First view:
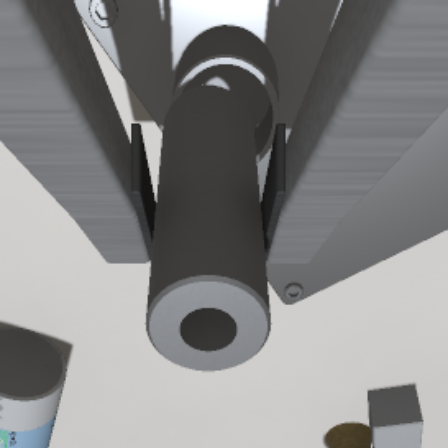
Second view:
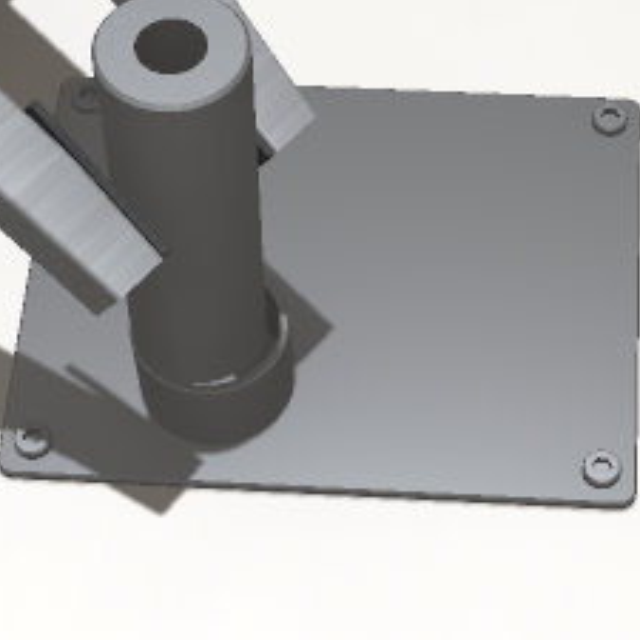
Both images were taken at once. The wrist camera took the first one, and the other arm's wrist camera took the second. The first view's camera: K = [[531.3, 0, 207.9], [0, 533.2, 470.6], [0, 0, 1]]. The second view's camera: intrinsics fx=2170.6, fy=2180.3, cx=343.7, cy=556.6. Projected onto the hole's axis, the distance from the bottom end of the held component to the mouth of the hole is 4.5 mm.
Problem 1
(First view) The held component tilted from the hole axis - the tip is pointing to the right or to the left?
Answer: left
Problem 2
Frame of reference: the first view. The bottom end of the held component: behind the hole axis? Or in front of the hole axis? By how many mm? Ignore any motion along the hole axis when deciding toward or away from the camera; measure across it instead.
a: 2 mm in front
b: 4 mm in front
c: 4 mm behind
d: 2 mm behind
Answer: d
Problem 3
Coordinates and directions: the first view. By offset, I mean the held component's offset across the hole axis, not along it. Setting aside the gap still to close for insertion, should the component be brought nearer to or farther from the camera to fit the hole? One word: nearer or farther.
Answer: nearer
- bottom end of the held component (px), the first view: (208, 137)
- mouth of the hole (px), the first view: (224, 120)
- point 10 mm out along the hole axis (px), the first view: (223, 144)
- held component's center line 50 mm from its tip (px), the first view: (208, 291)
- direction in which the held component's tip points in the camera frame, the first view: [0.00, -0.85, 0.53]
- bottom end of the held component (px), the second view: (198, 326)
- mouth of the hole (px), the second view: (209, 324)
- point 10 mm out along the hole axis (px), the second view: (204, 285)
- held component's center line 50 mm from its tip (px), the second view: (176, 97)
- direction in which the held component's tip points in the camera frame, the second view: [0.00, 0.49, 0.87]
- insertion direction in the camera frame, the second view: [0.03, 0.46, 0.89]
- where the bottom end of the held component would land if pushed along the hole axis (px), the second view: (201, 343)
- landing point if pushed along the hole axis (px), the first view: (209, 127)
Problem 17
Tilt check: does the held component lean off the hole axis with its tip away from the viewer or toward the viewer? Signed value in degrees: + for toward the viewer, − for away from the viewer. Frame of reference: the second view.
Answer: 2
